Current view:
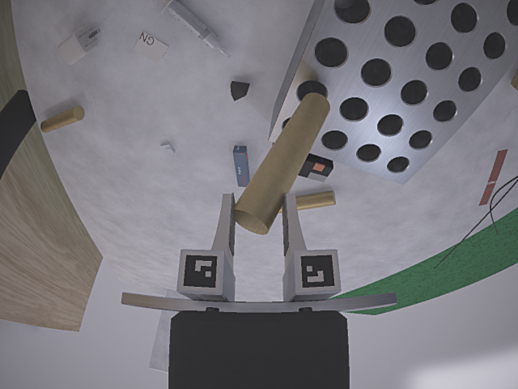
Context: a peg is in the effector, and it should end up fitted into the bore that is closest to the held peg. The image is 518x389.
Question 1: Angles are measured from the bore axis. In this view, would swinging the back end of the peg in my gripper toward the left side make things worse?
Yes
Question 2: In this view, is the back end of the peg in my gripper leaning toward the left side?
Yes
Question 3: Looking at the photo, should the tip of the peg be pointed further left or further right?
It should be pointed further left.
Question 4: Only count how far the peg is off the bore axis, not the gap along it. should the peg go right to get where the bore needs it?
no
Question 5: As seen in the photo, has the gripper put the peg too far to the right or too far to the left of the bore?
It has put it too far to the right.
